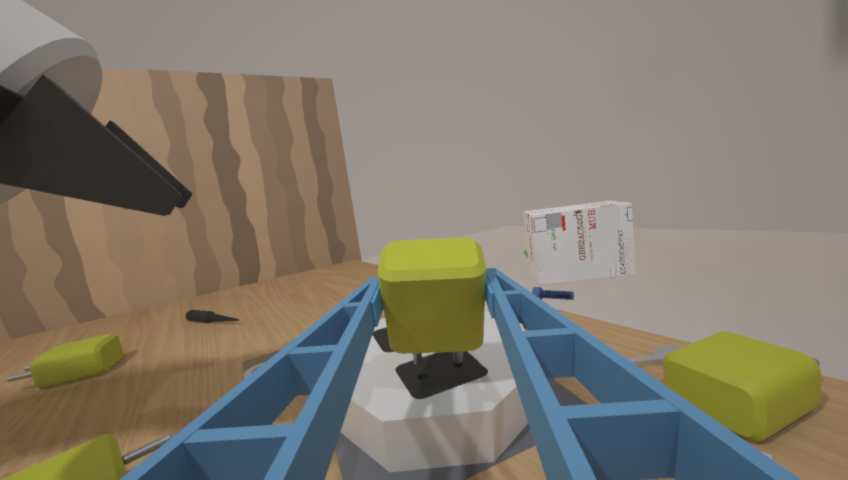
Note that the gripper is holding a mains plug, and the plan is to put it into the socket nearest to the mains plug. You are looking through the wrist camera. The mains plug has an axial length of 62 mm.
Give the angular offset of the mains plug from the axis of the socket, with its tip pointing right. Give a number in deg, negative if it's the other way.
-1

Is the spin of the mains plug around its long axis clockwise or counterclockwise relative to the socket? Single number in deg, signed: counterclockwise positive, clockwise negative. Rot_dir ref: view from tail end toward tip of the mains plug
-25

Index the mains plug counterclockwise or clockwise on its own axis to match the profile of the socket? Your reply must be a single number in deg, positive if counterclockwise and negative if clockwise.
25

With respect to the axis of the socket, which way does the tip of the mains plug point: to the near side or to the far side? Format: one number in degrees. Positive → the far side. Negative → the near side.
19

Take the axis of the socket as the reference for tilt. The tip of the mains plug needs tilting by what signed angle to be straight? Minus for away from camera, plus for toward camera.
+19°

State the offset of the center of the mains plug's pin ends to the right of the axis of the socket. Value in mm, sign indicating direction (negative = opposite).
-0.7

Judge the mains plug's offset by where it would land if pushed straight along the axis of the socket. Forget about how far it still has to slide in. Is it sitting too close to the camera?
Yes

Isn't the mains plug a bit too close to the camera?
Yes

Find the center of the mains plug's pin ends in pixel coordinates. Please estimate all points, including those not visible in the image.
(438, 361)

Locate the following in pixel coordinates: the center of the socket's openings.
(440, 370)

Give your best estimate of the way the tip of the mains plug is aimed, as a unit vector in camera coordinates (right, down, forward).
[0.05, 0.85, 0.53]

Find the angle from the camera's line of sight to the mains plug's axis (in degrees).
39

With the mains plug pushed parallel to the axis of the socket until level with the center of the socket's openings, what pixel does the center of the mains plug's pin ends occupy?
(439, 373)
